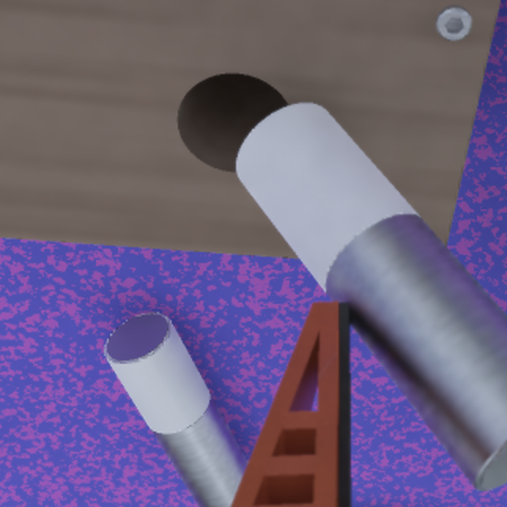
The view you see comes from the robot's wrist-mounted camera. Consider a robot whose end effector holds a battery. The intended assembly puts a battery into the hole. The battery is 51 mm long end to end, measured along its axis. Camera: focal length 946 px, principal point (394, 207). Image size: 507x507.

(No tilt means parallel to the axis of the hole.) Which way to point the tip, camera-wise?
Away from the camera.
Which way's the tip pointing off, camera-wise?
Toward the camera.
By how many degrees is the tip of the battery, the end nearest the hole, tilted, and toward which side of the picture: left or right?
34° to the left
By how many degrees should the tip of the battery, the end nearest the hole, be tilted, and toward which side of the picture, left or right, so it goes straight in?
34° to the right
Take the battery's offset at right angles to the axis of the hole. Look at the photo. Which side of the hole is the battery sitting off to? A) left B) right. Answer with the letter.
B
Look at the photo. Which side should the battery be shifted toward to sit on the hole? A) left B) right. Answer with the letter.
A
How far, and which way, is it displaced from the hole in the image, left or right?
6 mm right
